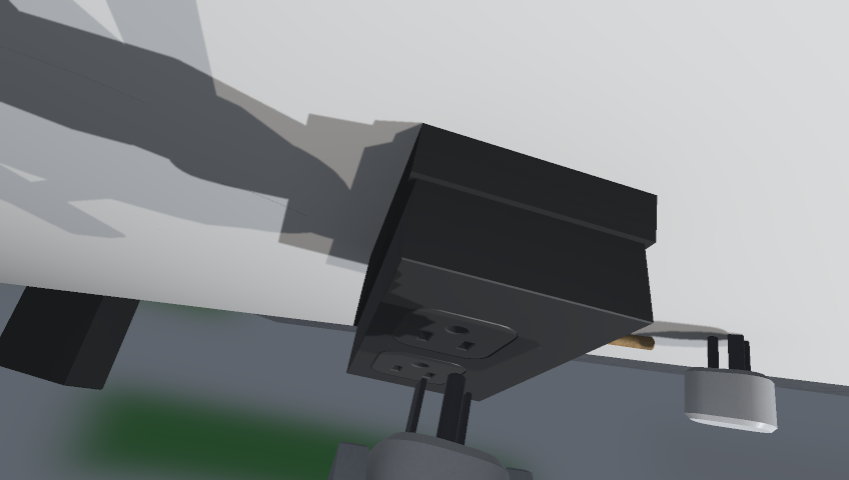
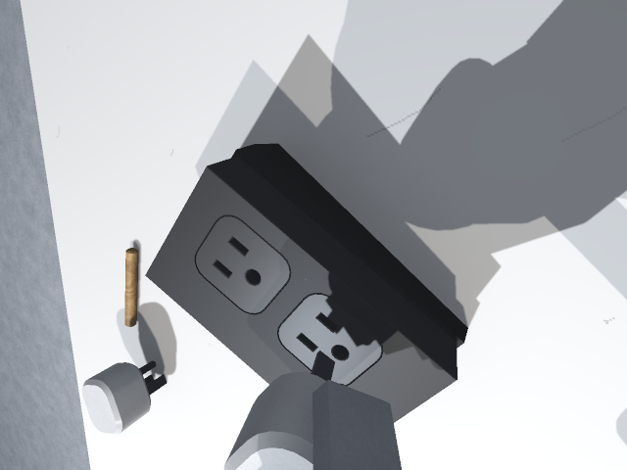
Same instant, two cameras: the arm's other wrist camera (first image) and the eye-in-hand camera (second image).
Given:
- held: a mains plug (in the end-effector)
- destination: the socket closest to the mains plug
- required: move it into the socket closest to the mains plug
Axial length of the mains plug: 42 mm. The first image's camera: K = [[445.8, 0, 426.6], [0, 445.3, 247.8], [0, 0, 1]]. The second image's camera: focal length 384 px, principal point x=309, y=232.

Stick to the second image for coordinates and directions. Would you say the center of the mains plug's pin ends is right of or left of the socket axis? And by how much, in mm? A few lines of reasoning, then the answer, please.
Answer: Tip at x=327, y=377, socket at x=327, y=342
Gap along the axis ≈ 14.2 mm
Pushed straight in, it lands at x=338, y=351
Its miss has a component of 13.7 px right
Scale that way ≈ 2.82 px/mm
Offset = 13.7 / 2.82 = 4.9 mm
Answer: 4.9 mm right
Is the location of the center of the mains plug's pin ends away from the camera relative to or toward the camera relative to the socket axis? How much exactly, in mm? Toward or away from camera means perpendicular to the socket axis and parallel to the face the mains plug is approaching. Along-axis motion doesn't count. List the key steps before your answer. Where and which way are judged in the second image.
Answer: The second image: tip at x=327, y=377, socket at x=327, y=342
The first image: tip at x=449, y=382, socket at x=450, y=336
Let g be the gap along the axis, d the offset away from the second image's camera, and s the offset to the right in the second image
s ≈ 4.9 mm
In the second image it looks 10.1 mm out along the axis: 0.64 g + 0.77 d - 0.02 s = 10.1
In the first image it looks 11.8 mm out along the axis: 0.94 g - 0.01 d - 0.33 s = 11.8
Solving: g = 14.3 mm, d = 1.4 mm
Answer: 1.4 mm away
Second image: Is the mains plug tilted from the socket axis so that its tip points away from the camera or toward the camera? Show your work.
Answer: If it were straight, the mains plug would be seen about 44° from end-on
It's seen about 41° from end-on
Its tail end leans 44 - 41 = 3° toward the camera, so its tip points away from the camera
Answer: away
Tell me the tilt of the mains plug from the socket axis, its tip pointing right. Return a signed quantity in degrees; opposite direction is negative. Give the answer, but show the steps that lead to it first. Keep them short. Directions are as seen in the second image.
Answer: Tip at x=327, y=377
30 mm back along its center line: x=307, y=457
If it were straight, that would be at x=293, y=455
The difference has a component of 13.7 px right
At about 4.0 px/mm, that's 13.7 / 4.0 = 3.4 mm
Its tail end leans asin(3.4 / 30) = 7° that way, so its tip points left
Answer: -7
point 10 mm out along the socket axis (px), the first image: x=446, y=371
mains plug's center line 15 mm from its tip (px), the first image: x=438, y=442
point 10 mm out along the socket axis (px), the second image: x=319, y=359
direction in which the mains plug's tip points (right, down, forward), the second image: [0.21, -0.33, 0.92]
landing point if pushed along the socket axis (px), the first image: x=455, y=331
